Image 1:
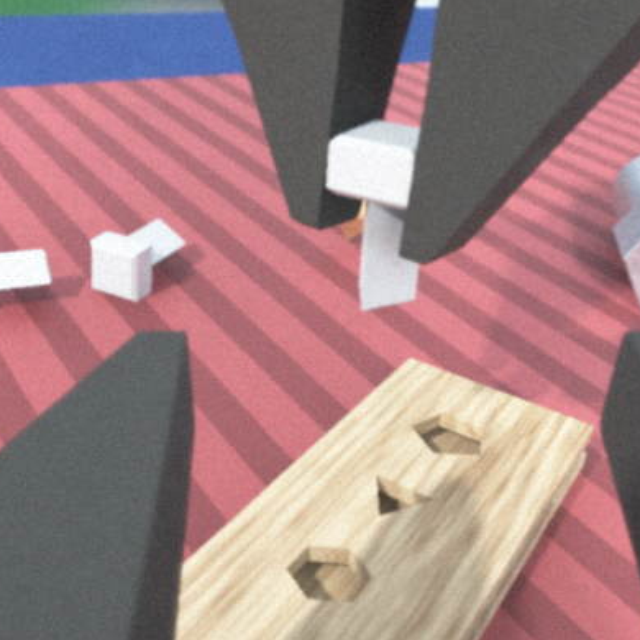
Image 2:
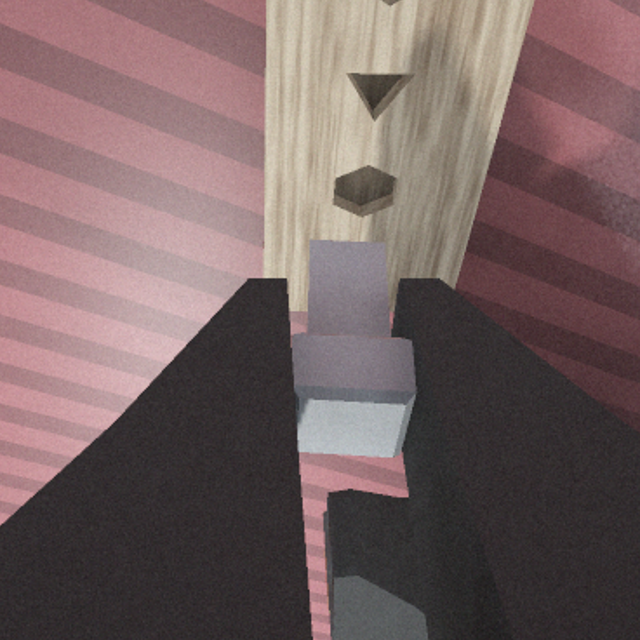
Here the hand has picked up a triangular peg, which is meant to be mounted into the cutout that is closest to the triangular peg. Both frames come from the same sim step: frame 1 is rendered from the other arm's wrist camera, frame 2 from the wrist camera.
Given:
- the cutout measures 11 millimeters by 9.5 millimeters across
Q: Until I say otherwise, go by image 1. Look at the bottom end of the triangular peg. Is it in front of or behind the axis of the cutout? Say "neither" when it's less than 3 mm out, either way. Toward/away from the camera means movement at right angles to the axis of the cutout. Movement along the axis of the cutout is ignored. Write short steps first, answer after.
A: Image 1: tip at (378, 300), cutout at (396, 496)
Image 2: tip at (345, 252), cutout at (378, 90)
Let g be the gap along the axis, d the offset away from image 1's camera, and s the offset to the right in image 1
s ≈ -7.5 mm
In image 1 it looks 28.3 mm out along the axis: 0.79 g + 0.61 d + 0.02 s = 28.3
In image 2 it looks 20.0 mm out along the axis: 0.59 g - 0.8 d - 0.12 s = 20.0
Solving: g = 34.7 mm, d = 1.7 mm
Answer: neither
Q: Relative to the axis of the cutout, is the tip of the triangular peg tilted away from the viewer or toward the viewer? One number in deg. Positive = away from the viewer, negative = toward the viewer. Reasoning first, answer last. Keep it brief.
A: If it were straight, the triangular peg would be seen about 63° from end-on
It's seen about 65° from end-on
Its back end leans 65 - 63 = 2° away from the viewer, so its tip points toward the viewer
Answer: -2
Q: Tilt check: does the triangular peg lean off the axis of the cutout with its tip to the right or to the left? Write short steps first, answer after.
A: Tip at (378, 300)
20 mm back along its center line: (388, 176)
If it were straight, that would be at (395, 178)
The difference has a component of 7.0 px to the left
At about 6.93 px/mm, that's 7.0 / 6.93 = 1.0 mm
Its back end leans asin(1.0 / 20) = 3° that way, so its tip points to the right
Answer: right
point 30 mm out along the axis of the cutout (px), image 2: (400, 221)
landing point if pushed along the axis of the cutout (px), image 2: (331, 96)
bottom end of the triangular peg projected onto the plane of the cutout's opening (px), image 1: (353, 482)
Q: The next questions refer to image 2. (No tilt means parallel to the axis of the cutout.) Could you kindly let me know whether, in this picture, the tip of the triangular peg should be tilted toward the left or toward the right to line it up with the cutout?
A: The tip should be tilted toward the left.
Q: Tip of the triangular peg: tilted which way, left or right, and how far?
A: 3° to the right
